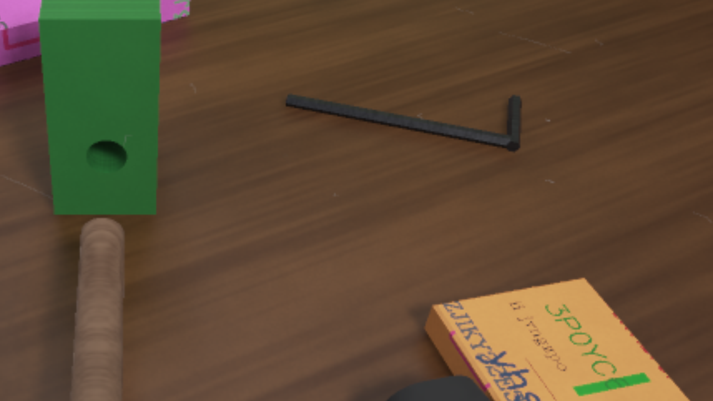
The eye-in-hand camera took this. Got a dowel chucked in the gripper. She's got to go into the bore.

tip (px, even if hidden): (102, 231)
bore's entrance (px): (106, 156)
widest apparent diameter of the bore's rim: 41 px
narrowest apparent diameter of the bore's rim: 32 px
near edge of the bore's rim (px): (107, 140)
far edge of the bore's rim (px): (105, 172)
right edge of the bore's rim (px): (127, 157)
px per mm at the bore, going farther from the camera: 3.8
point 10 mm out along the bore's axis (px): (105, 187)
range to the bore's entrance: 17.8 cm
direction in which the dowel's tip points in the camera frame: [0.00, -0.68, 0.73]
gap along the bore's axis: 24 mm
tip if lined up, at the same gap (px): (103, 234)
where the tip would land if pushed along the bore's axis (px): (105, 153)

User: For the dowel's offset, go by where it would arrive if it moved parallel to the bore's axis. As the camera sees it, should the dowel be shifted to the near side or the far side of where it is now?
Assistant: the far side

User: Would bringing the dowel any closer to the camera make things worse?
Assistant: Yes
